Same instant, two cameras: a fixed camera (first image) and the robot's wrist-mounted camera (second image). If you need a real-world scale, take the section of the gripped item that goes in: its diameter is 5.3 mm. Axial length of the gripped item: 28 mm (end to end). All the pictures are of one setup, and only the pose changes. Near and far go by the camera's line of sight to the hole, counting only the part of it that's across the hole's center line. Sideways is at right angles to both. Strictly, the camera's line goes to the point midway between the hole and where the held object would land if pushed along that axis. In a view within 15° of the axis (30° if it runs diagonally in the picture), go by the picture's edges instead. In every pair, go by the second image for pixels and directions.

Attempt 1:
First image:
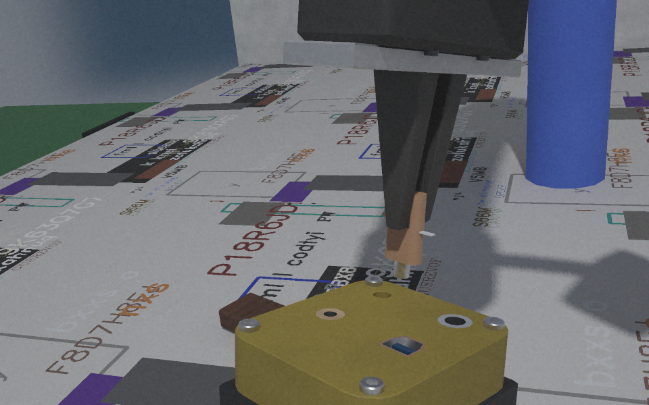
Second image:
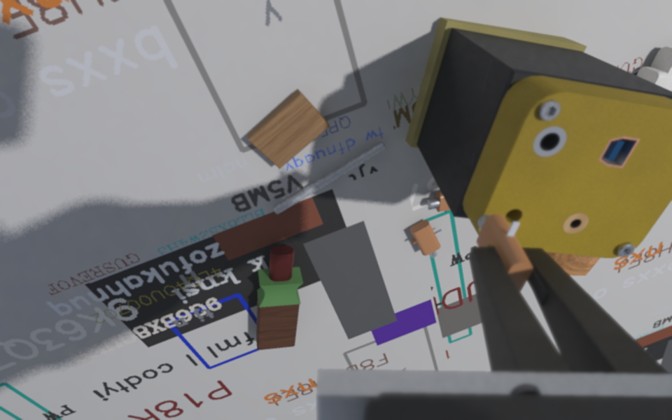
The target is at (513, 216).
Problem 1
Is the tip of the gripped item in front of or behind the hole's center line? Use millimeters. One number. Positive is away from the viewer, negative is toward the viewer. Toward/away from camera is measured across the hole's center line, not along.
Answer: -7.1
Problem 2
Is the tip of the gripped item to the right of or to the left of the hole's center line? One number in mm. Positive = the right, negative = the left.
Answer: -8.3
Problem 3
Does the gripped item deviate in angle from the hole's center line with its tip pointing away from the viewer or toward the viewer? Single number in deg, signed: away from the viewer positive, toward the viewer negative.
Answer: 2
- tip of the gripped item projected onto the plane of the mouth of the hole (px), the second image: (482, 215)

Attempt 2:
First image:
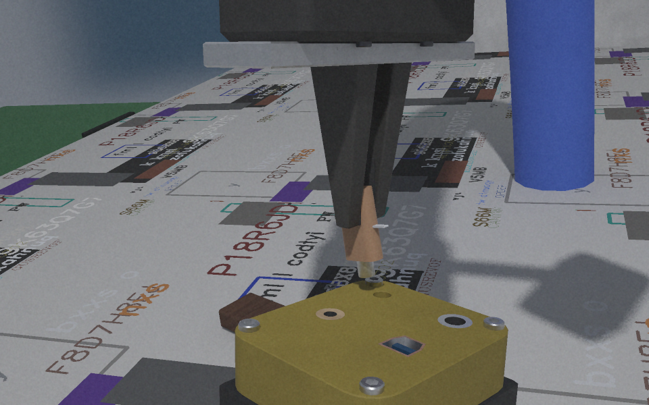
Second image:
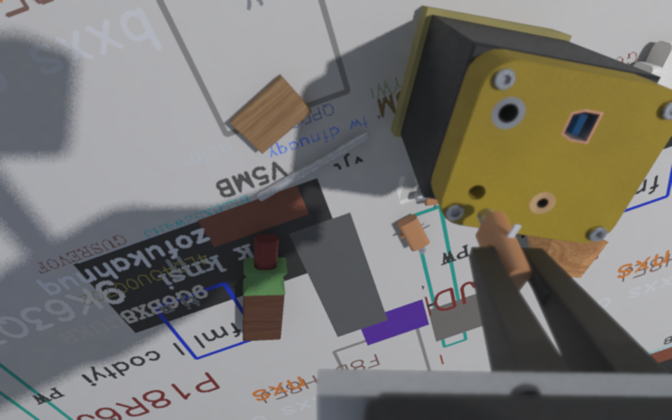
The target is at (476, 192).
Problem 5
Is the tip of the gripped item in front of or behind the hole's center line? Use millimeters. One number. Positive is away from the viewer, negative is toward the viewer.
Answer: 4.9
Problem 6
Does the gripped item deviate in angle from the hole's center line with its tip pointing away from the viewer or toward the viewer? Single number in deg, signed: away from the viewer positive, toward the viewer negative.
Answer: -10
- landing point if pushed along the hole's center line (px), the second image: (480, 204)
